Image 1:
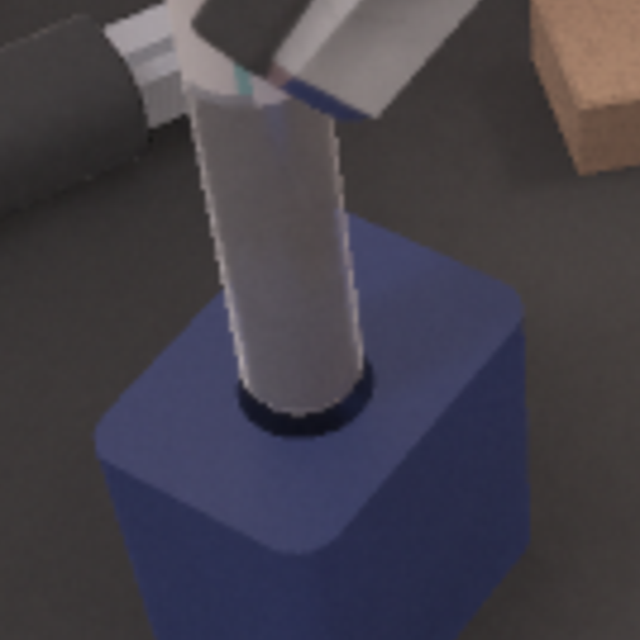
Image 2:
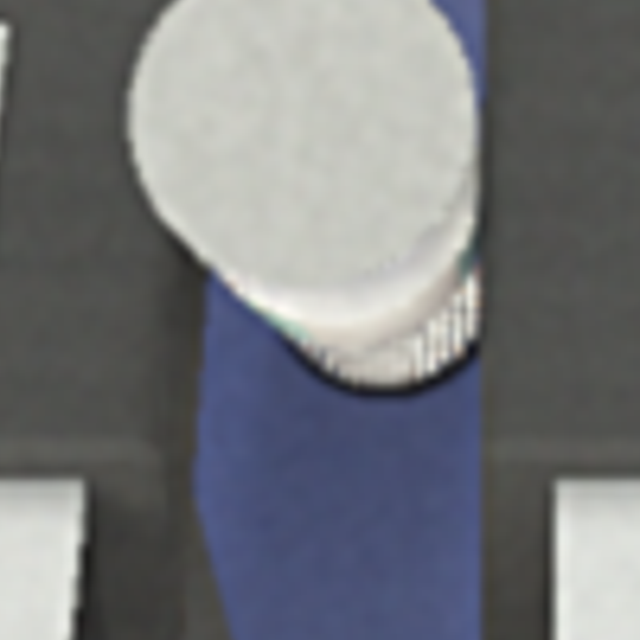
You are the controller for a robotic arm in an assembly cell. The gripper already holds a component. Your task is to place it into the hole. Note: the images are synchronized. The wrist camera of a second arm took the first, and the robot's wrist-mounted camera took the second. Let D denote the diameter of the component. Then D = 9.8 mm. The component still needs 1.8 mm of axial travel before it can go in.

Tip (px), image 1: (303, 371)
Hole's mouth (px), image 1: (305, 385)
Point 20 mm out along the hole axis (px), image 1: (277, 213)
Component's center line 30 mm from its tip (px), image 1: (258, 97)
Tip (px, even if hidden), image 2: (383, 279)
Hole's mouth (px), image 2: (385, 282)
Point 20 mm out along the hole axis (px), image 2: (369, 249)
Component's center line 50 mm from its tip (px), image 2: (331, 174)
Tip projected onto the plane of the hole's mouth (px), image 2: (384, 282)
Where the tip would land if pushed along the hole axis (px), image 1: (305, 385)
